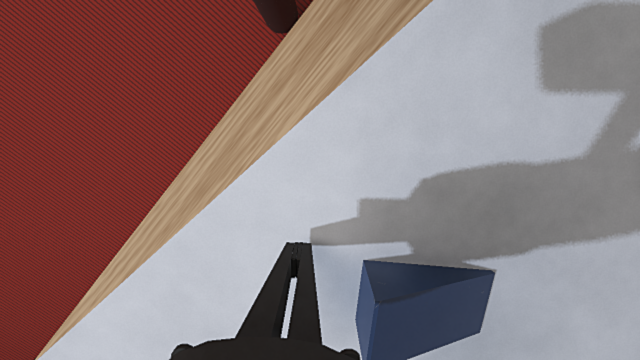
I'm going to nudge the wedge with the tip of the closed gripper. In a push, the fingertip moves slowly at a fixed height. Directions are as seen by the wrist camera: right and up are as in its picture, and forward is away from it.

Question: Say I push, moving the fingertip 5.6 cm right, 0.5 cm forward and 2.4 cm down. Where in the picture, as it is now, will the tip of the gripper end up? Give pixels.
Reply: [403, 291]

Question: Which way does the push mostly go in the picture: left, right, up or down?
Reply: right

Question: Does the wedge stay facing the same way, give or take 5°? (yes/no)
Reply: no
